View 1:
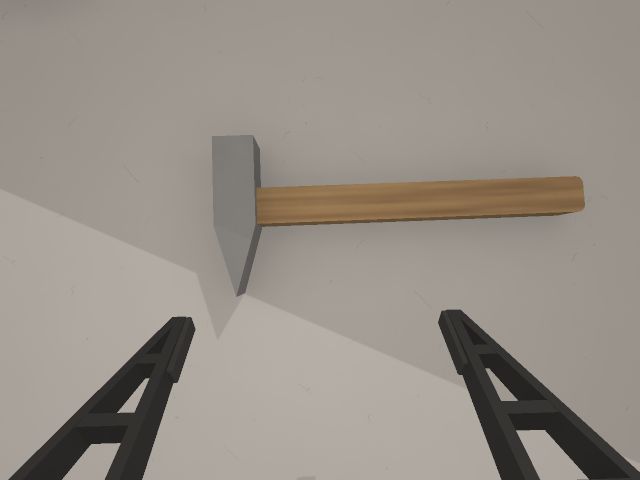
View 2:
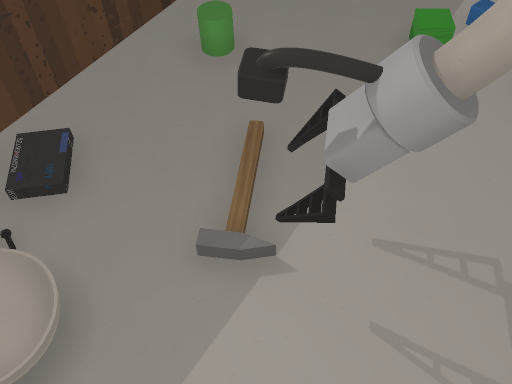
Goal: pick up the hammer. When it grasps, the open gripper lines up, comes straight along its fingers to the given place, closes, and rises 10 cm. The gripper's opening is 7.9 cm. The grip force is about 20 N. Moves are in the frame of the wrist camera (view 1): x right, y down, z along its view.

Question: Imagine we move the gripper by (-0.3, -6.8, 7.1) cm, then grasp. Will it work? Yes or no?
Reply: No
